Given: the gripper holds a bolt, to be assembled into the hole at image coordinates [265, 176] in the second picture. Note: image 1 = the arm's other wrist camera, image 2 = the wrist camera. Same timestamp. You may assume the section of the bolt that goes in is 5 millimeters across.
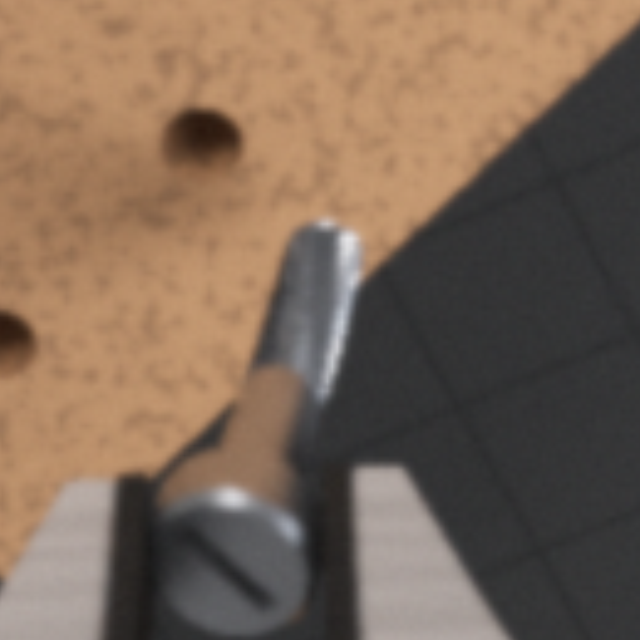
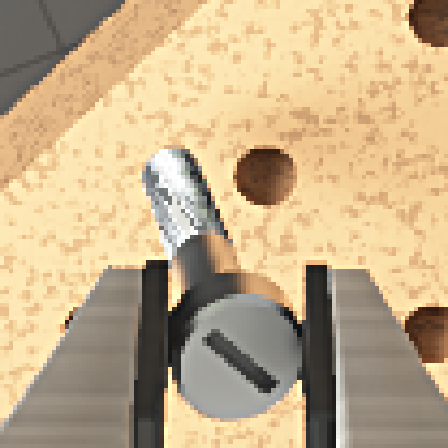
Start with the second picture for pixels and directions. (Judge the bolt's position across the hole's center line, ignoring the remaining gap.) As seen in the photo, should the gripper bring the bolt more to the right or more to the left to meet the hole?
It should bring it more to the right.

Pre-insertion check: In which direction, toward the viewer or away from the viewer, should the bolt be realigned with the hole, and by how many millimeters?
Away from the viewer, 3.5 mm

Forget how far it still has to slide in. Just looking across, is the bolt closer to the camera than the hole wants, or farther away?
closer

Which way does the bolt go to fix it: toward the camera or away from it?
Away from the camera, 3.5 mm.

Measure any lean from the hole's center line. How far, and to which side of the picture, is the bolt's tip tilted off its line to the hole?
11.5° to the left
